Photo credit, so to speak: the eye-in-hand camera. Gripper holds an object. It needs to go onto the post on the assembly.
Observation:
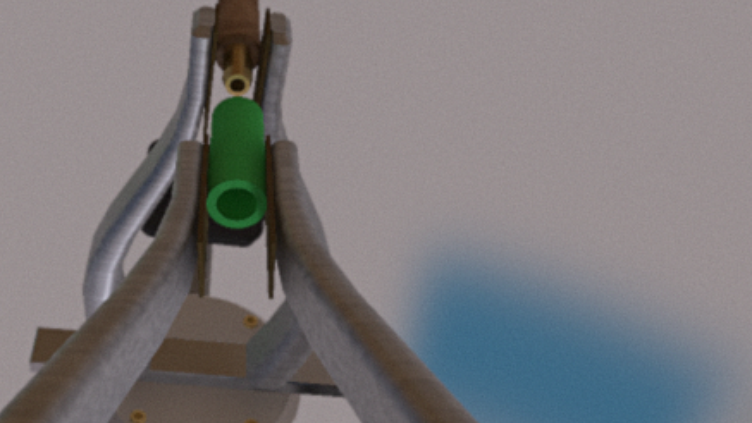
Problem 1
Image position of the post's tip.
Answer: (237, 85)

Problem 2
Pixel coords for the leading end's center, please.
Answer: (237, 118)

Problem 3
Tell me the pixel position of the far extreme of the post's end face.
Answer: (237, 96)

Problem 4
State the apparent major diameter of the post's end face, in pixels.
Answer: 24 px

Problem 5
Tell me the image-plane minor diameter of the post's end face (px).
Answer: 21 px

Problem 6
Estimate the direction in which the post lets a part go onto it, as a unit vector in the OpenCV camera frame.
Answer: [0.05, -0.59, 0.81]

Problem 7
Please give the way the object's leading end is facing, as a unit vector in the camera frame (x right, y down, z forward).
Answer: [0.05, -0.59, 0.81]

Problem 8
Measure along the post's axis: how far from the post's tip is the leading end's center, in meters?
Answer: 0.013 m

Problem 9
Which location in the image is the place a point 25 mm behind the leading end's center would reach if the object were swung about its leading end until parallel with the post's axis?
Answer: (236, 193)

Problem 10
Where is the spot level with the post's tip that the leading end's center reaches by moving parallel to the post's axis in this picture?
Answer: (237, 85)

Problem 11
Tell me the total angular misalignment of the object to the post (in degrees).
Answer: 0°
